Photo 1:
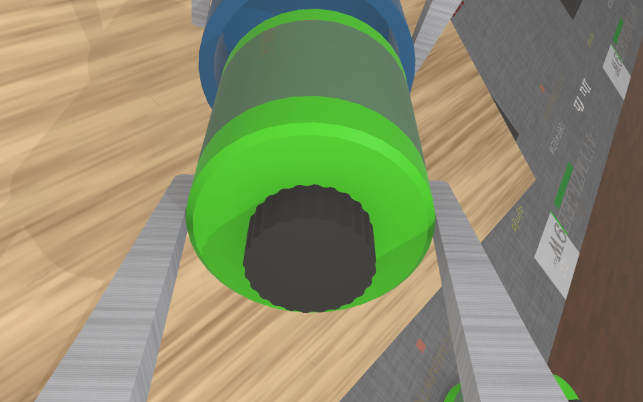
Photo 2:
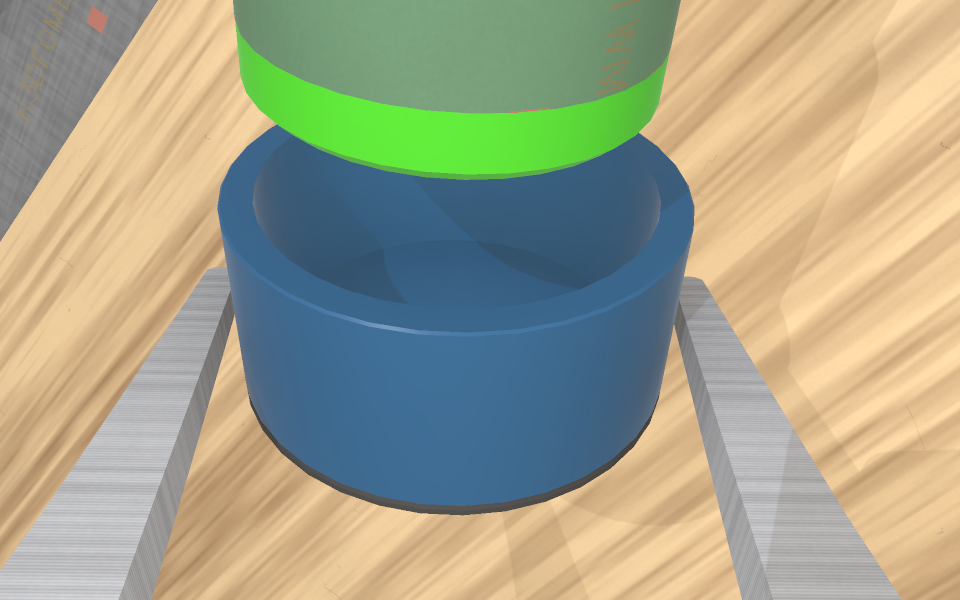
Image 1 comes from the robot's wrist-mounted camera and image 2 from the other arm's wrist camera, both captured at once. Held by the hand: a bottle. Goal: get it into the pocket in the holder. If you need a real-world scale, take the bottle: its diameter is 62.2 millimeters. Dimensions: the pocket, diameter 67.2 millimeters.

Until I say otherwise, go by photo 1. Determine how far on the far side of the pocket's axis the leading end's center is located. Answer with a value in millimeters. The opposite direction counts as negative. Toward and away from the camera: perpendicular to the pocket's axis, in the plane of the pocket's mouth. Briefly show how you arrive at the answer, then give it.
Photo 1: leading end at [313, 96], pocket at [307, 73]
Photo 2: leading end at [452, 78], pocket at [458, 183]
Let g be the gap along the axis, d the offset away from photo 1's camera, and s the offset to the right in photo 1
s ≈ 1.9 mm
In photo 1 it looks 7.6 mm out along the axis: 0.48 g + 0.88 d - 0.01 s = 7.6
In photo 2 it looks 15.8 mm out along the axis: 0.86 g + 0.49 d - 0.15 s = 15.8
Solving: g = 20.0 mm, d = -2.2 mm
Answer: -2.2
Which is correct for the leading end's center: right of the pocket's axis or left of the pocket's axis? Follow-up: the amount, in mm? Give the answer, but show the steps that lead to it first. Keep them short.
Leading end at [313, 96], pocket at [307, 73]
Gap along the axis ≈ 19.8 mm
Pushed straight in, it lands at [312, 68]
Its miss has a component of 5.3 px right
Scale that way ≈ 2.77 px/mm
Offset = 5.3 / 2.77 = 1.9 mm
Answer: right, 1.9 mm
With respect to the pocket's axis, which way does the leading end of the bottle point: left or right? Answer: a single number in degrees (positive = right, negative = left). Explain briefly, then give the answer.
Leading end at [313, 96]
50 mm back along its center line: [311, 187]
If it were straight, that would be at [317, 190]
The difference has a component of 6.0 px left
At about 3.66 px/mm, that's 6.0 / 3.66 = 1.6 mm
Its back end leans asin(1.6 / 50) = 2° that way, so its leading end points right
Answer: +2
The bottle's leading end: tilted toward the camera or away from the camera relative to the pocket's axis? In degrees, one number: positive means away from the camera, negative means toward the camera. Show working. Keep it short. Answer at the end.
If it were straight, the bottle would be seen about 30° from end-on
It's seen about 29° from end-on
Its back end leans 30 - 29 = 1° toward the camera, so its leading end points away from the camera
Answer: +1
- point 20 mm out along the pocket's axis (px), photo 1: [308, 102]
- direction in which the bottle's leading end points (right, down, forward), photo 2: [-0.07, 0.78, 0.62]
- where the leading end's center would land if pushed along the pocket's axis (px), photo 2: [450, 191]
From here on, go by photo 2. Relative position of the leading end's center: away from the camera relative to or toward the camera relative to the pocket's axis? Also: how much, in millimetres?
toward, 2.5 mm
